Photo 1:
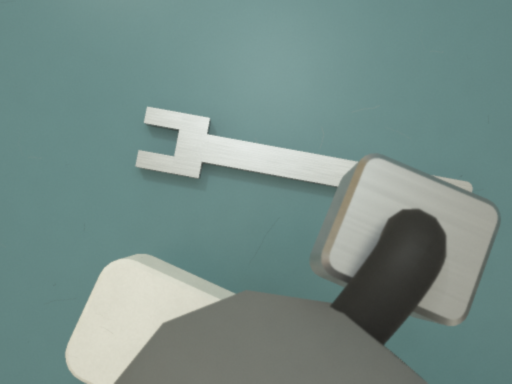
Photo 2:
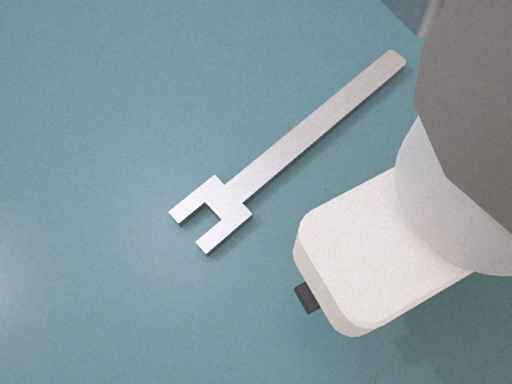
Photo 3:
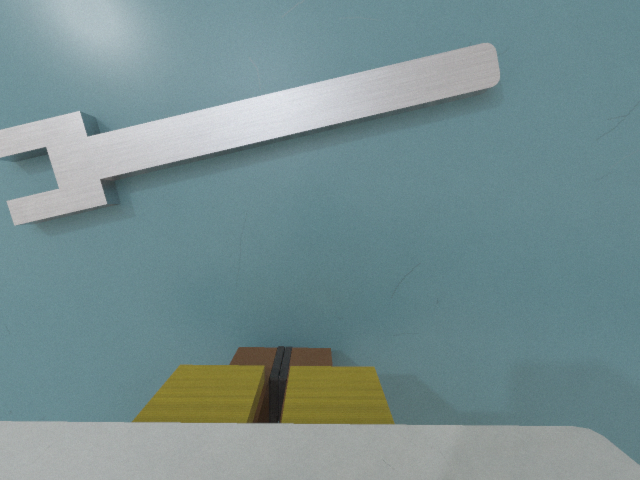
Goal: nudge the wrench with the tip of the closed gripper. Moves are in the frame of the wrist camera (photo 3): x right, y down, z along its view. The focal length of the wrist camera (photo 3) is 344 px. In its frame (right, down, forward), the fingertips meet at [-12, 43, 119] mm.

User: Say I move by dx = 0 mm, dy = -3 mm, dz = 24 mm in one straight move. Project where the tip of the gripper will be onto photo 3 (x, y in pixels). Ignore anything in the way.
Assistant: [290, 338]

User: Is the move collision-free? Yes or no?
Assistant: No

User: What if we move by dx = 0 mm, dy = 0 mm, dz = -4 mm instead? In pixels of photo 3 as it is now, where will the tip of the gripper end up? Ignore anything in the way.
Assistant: [284, 369]

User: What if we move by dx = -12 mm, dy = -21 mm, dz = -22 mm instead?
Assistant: [234, 319]

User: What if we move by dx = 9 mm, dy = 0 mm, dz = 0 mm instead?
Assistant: [310, 365]

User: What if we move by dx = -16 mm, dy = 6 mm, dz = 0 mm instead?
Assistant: [238, 382]
